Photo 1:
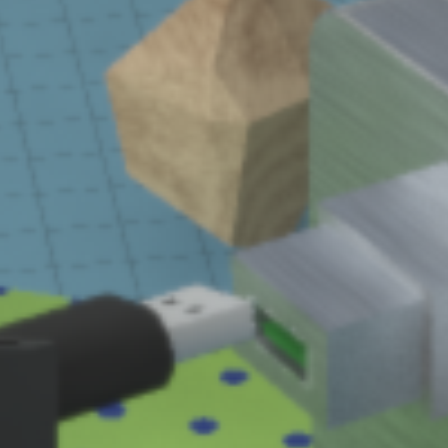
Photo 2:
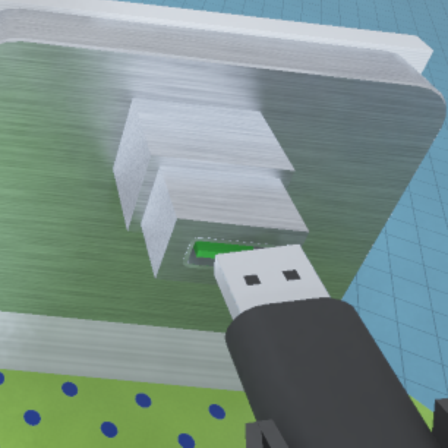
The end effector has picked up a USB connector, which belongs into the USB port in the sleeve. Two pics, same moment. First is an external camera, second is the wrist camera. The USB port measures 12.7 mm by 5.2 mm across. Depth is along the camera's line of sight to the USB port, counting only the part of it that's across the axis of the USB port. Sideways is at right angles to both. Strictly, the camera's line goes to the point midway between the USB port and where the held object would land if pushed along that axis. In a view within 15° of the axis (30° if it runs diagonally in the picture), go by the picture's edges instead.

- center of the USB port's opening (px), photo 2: (229, 256)
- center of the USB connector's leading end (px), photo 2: (255, 259)
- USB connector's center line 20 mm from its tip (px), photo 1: (77, 358)
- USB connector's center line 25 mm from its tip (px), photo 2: (335, 417)

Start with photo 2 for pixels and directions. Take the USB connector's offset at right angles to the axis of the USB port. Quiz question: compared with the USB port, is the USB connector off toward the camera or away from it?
Toward it

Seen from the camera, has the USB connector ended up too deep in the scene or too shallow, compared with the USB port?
Too shallow
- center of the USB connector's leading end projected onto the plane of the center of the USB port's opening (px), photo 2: (241, 227)
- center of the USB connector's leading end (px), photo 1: (227, 311)
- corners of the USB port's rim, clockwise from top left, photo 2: (195, 240), (274, 248), (263, 271), (186, 263)

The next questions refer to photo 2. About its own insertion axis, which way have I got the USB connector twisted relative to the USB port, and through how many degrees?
Counterclockwise, through 16 degrees.

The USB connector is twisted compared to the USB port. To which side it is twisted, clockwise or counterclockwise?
Counterclockwise
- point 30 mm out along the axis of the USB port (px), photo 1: (52, 415)
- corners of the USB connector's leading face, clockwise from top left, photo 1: (197, 283), (252, 301), (257, 338), (202, 320)
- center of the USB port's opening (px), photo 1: (278, 341)

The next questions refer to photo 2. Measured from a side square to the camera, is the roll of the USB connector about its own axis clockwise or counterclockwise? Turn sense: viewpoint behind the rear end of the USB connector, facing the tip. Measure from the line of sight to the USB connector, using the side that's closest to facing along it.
clockwise
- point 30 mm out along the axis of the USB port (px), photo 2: (301, 436)
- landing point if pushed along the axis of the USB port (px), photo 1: (277, 294)
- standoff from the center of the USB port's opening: 7 mm

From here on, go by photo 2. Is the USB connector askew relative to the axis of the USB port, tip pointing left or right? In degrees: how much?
left, 2 deg

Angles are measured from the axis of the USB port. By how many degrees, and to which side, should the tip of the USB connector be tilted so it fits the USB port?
2° to the right
